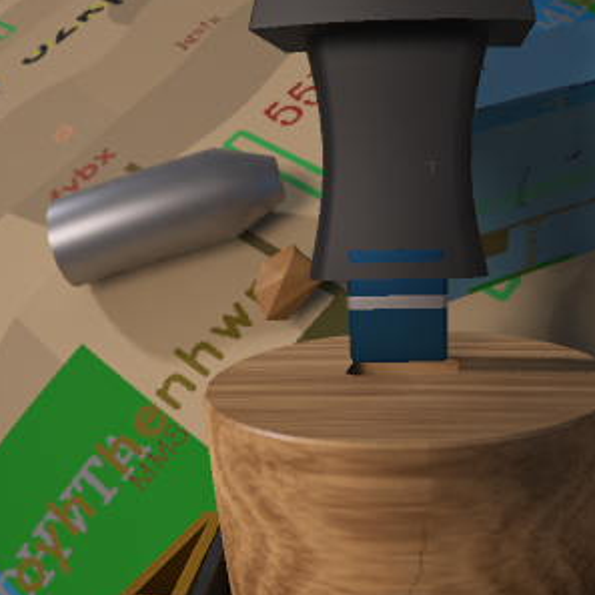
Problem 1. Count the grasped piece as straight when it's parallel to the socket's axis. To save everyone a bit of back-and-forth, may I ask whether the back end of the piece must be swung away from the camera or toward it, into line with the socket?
Away

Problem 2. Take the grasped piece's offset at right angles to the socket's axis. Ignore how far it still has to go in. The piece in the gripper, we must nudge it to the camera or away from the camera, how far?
To the camera, 1.6 mm.
